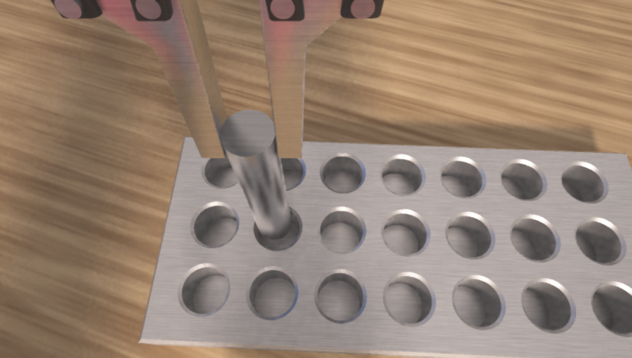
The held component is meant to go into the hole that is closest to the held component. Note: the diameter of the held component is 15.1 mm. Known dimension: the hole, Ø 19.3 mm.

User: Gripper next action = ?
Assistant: Move the held component 1.7 mm nearer to the camera. Then guide it straight in.
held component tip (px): x=274, y=223
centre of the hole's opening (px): x=278, y=227
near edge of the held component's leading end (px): x=279, y=239
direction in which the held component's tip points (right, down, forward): [0.00, 0.43, 0.90]
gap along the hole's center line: 1.0 mm
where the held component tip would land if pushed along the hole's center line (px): x=275, y=224
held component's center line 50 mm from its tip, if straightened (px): x=260, y=174
